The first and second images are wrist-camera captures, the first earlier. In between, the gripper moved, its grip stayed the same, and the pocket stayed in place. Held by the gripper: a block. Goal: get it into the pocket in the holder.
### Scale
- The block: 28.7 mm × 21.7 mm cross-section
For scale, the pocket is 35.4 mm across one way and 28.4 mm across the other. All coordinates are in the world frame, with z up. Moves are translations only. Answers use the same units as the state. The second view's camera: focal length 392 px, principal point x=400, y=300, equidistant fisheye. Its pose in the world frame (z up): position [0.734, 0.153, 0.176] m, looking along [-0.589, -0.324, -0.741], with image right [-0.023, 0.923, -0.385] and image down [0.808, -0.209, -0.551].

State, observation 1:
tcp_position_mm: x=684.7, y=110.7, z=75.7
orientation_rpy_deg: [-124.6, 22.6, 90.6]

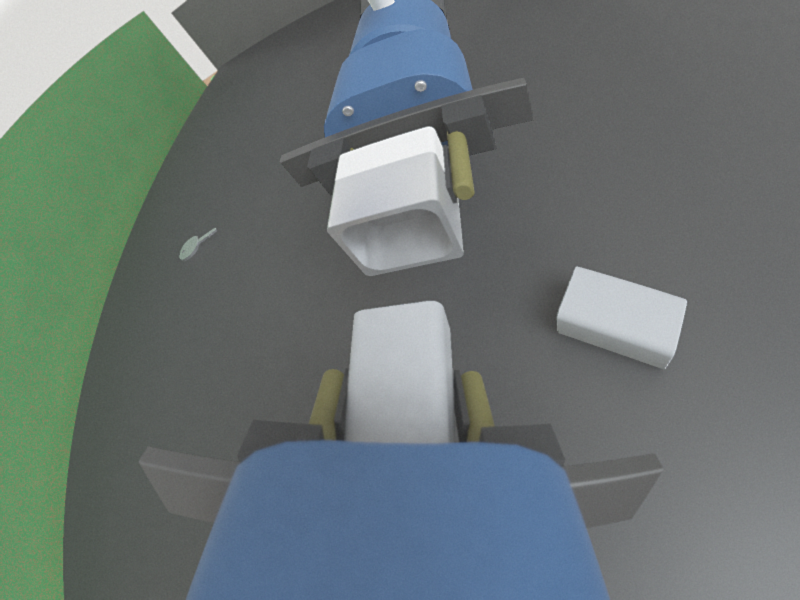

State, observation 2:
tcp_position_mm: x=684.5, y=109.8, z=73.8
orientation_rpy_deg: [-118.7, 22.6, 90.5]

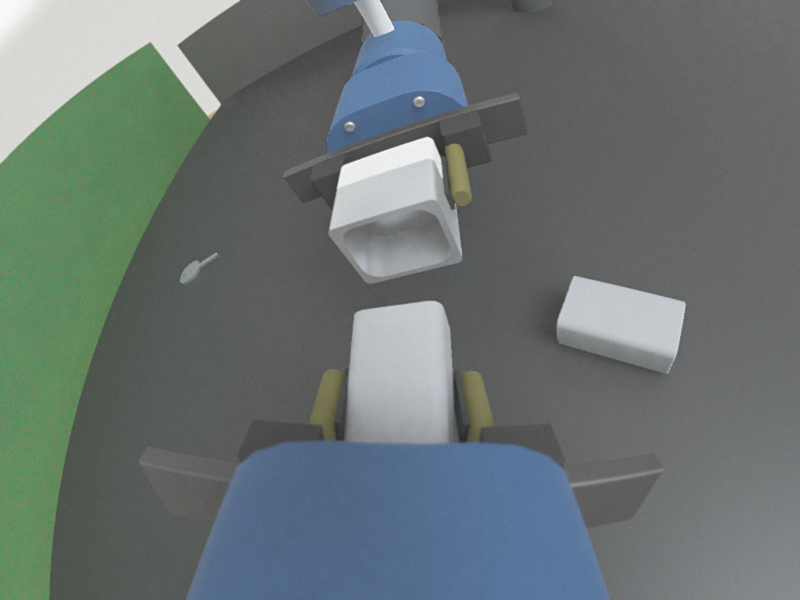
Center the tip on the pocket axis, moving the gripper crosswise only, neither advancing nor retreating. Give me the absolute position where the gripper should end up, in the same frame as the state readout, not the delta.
x=684.6, y=110.0, z=80.5
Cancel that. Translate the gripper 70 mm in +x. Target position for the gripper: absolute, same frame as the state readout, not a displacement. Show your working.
Now at x=684.5, y=109.8, z=73.8
Move by x=70.0, y=0.0, z=0.0
x: 684.5 + 70.0 = 754.5
y: 109.8 + 0.0 = 109.8
z: 73.8 + 0.0 = 73.8
So: x=754.5, y=109.8, z=73.8
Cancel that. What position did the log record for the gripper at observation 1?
x=684.7, y=110.7, z=75.7
